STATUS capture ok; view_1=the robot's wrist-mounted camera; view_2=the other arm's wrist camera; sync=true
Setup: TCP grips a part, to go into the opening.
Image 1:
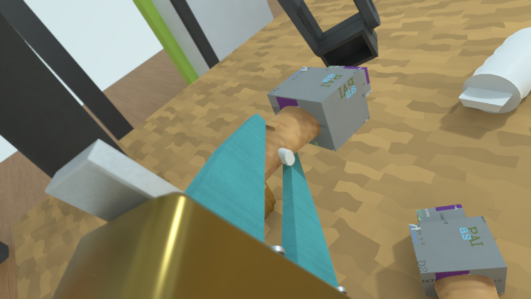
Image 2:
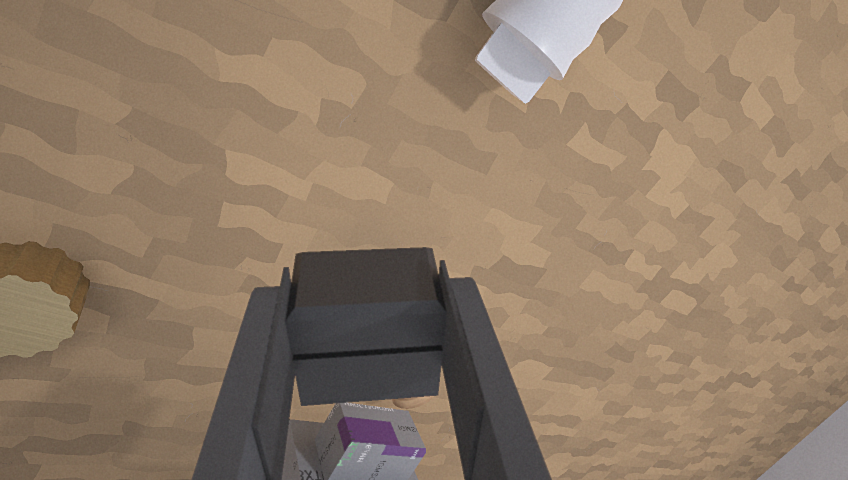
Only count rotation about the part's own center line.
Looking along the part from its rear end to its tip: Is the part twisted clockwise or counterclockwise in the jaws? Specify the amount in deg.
5.8° clockwise
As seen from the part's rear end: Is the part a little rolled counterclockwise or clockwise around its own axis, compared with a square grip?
Clockwise
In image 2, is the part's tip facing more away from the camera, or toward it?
Toward
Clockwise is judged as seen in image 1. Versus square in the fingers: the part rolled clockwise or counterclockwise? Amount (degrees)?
5.8° clockwise
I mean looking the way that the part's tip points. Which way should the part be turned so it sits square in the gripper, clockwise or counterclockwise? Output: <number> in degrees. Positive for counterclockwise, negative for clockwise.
5.8
